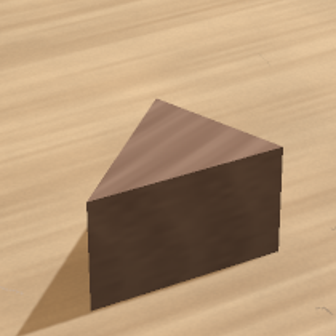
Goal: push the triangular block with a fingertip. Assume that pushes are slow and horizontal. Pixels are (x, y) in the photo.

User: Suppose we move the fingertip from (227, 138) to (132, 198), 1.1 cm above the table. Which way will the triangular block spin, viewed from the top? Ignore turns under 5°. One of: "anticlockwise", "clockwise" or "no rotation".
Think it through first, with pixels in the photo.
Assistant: In the photo, it goes mostly left.
The center of mass is at (176, 200). Projected to the push's height, it's at (176, 207).
The push's line passes above the center of mass.
Pushing left, above the center of mass, turns it counterclockwise.
Answer: anticlockwise
